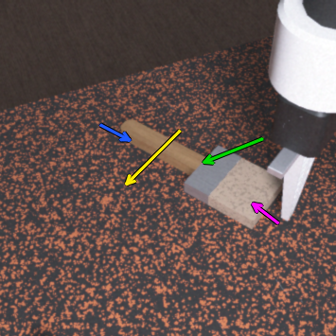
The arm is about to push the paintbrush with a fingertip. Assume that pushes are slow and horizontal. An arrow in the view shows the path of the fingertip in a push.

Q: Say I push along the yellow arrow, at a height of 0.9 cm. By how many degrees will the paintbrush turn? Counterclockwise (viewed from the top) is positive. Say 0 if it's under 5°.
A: 42
